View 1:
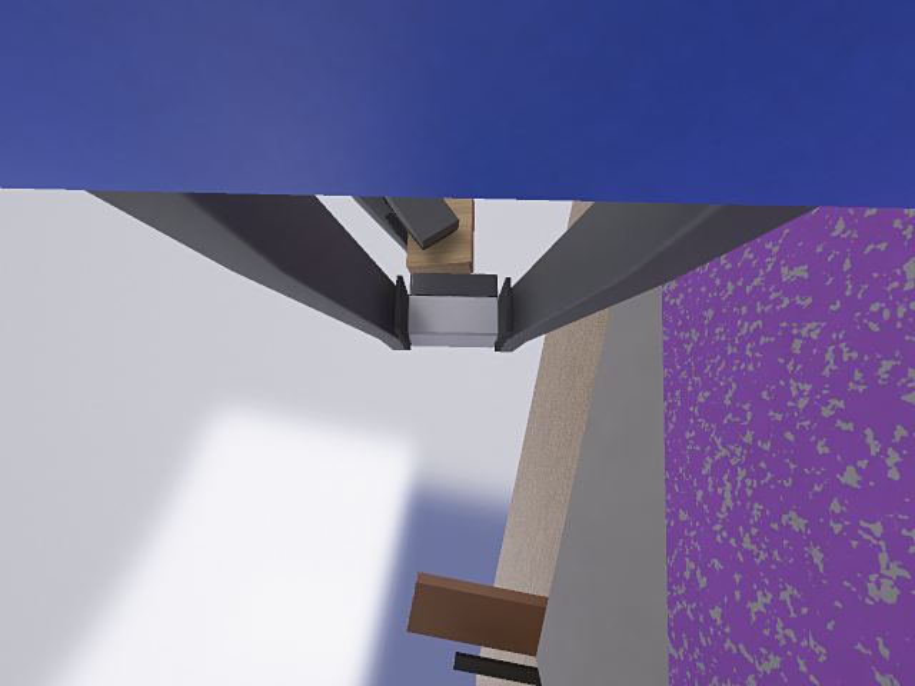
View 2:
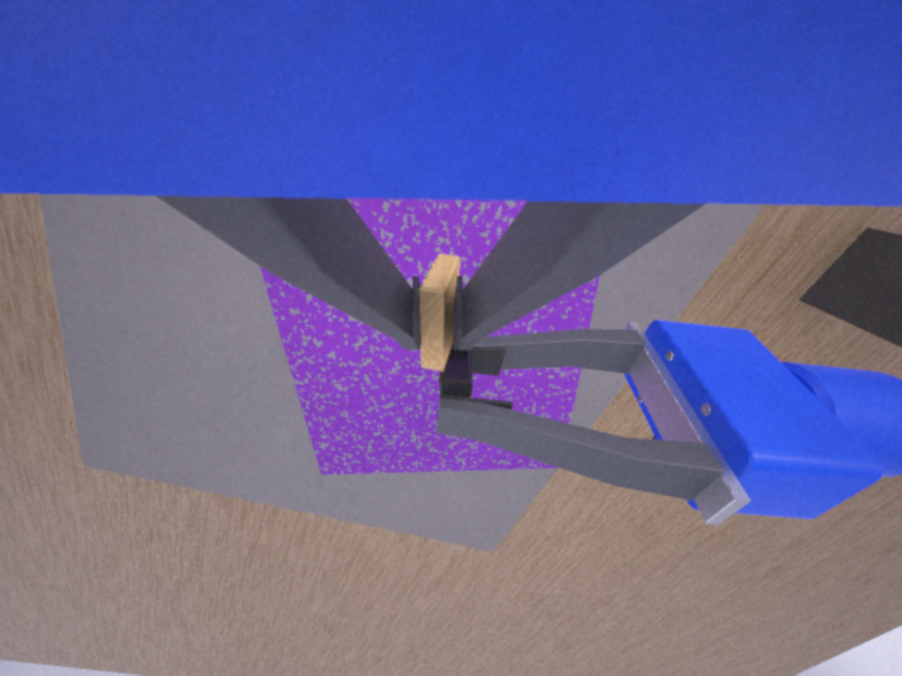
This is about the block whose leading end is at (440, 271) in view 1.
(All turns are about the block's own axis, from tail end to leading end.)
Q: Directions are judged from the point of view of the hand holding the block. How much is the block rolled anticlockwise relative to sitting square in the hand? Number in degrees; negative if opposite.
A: -14

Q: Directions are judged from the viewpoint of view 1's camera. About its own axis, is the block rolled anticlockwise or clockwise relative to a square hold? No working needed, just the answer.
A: Anticlockwise

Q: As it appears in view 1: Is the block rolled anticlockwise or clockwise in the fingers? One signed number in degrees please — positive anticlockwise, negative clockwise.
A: +14

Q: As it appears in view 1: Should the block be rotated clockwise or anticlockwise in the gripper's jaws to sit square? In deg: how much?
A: Clockwise, 14°
